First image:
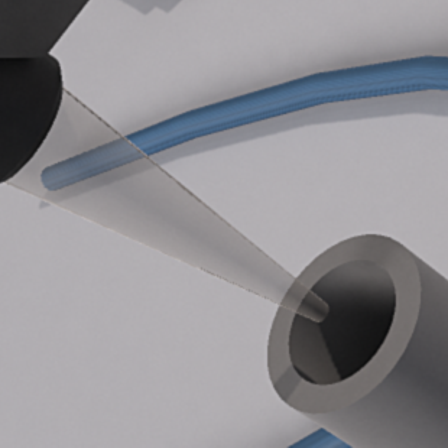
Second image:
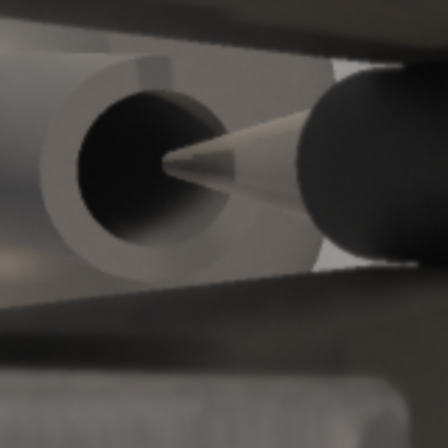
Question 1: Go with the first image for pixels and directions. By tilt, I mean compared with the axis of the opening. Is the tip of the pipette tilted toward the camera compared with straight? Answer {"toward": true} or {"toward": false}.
{"toward": true}
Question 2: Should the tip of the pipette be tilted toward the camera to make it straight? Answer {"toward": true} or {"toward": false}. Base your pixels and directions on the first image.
{"toward": false}
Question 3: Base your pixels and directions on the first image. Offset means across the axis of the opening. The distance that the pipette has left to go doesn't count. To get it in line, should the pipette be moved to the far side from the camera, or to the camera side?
To the camera side, 1 mm.
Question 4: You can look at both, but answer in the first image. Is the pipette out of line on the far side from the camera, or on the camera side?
On the far side from the camera, 1 mm.
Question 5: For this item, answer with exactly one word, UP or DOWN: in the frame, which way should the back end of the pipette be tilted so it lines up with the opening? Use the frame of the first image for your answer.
UP
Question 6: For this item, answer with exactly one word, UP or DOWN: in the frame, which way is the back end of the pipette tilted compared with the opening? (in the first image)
DOWN
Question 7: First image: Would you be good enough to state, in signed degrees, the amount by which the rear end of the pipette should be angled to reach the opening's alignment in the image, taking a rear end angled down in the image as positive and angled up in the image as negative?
-2.9°
